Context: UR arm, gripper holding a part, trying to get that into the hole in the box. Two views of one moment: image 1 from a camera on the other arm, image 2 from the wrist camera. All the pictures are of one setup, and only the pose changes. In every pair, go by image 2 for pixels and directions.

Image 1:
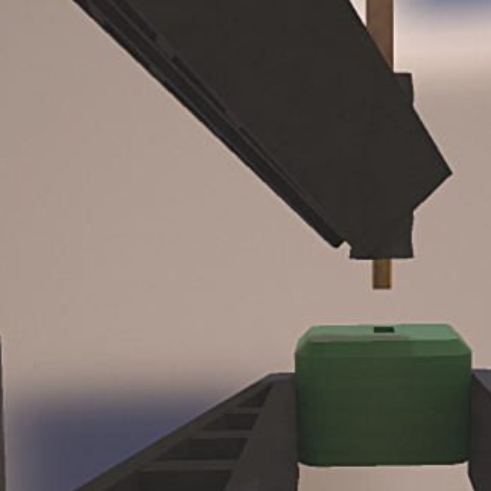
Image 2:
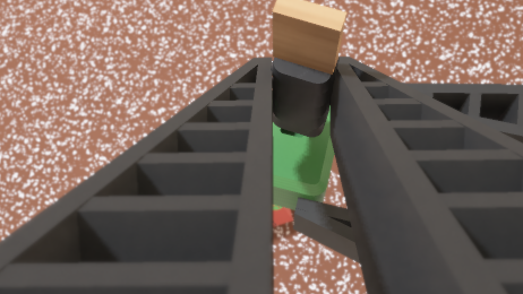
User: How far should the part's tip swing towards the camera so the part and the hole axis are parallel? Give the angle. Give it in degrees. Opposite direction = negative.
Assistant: 0

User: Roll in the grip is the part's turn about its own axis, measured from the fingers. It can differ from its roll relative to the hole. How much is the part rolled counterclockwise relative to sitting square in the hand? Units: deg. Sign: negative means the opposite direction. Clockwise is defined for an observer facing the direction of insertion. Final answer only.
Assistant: -20

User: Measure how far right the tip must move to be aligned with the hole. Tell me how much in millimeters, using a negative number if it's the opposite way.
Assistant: -1.6

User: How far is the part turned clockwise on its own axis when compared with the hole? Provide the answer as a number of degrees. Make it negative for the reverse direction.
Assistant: +5

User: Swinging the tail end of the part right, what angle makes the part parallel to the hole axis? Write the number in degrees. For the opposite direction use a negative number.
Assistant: 0

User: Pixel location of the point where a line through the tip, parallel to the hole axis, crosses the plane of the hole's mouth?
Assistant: [299, 131]

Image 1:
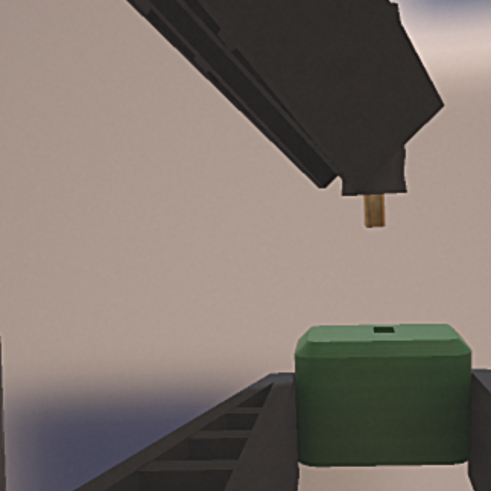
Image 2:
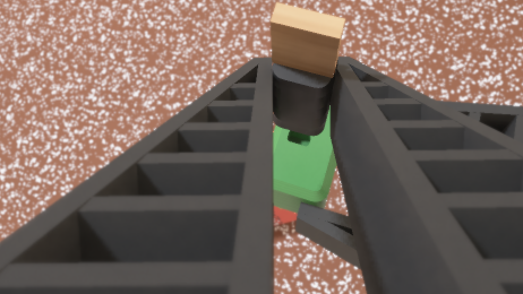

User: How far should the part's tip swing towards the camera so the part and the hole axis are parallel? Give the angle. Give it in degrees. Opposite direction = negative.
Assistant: +2

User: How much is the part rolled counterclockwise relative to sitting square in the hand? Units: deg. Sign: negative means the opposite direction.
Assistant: -17

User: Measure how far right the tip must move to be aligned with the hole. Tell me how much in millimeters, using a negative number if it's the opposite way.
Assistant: 0.0

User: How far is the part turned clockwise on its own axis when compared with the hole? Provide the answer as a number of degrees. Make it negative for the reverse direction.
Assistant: -1

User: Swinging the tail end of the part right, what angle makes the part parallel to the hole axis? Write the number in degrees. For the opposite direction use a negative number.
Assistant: 0

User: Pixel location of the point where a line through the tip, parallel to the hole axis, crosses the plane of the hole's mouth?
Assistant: [298, 142]

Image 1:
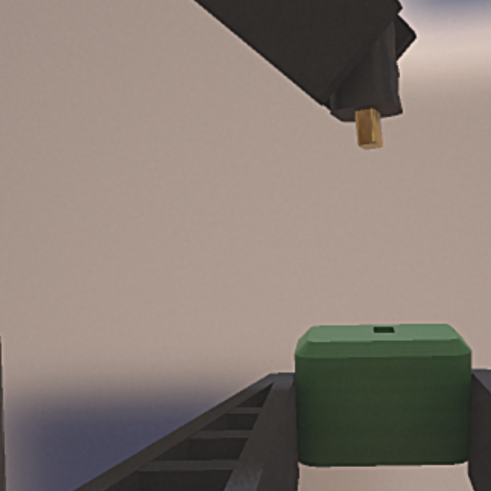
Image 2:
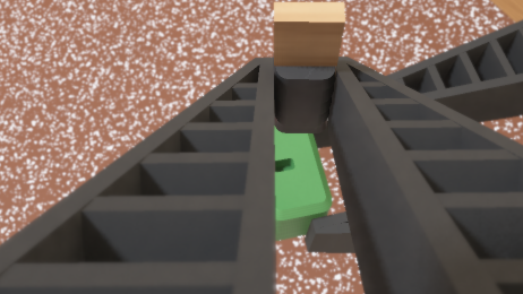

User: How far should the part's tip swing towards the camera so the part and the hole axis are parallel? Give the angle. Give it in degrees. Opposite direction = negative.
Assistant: +7

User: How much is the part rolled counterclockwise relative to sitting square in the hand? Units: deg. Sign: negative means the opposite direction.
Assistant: -1

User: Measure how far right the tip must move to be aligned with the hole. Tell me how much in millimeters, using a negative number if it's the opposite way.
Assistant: -1.4

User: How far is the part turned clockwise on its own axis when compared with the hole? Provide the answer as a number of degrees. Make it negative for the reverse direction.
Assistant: +14

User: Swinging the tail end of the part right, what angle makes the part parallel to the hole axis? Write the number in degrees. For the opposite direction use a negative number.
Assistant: +3

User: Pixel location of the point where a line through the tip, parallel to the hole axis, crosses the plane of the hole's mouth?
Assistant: [287, 170]

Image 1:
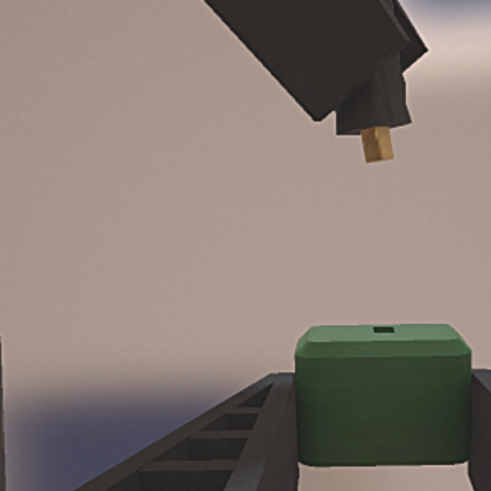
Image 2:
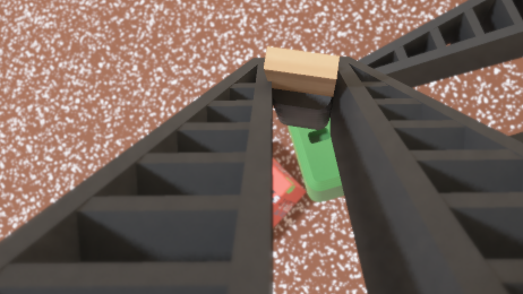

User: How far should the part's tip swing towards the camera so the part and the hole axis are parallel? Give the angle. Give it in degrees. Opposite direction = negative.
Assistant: +9

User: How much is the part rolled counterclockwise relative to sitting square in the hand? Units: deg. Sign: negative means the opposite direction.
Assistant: -10

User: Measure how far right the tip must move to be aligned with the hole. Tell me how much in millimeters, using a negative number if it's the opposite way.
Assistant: +3.2

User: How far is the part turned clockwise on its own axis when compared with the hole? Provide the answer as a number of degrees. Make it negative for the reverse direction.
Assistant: +25

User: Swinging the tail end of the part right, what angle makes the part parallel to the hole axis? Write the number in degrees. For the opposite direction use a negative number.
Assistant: -1

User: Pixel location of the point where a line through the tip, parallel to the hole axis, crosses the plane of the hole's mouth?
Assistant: [307, 139]

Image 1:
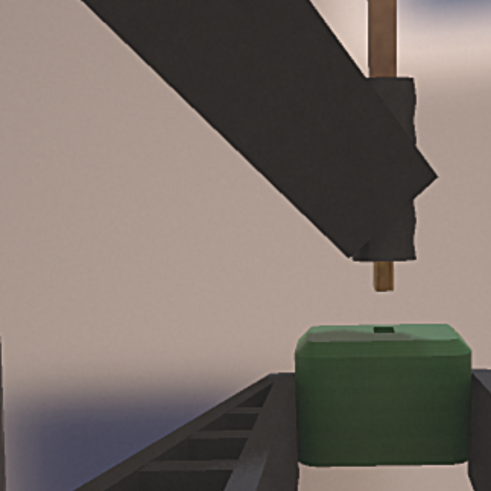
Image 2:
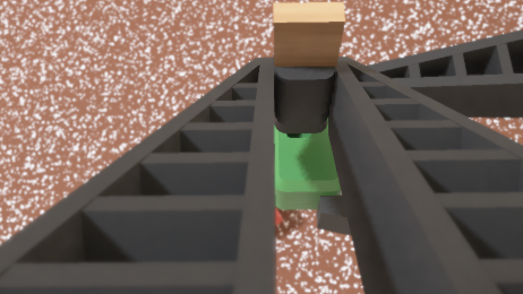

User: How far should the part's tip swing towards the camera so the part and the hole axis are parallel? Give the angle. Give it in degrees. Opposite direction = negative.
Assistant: 0

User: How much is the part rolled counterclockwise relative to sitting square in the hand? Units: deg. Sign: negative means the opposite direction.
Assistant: 0

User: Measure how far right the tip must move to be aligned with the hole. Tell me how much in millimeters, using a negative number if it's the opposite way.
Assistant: -0.1

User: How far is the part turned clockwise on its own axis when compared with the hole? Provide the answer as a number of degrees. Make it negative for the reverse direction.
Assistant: 0

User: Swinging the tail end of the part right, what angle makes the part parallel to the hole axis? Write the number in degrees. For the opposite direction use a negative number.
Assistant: 0

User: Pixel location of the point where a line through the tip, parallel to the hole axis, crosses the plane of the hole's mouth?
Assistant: [299, 131]
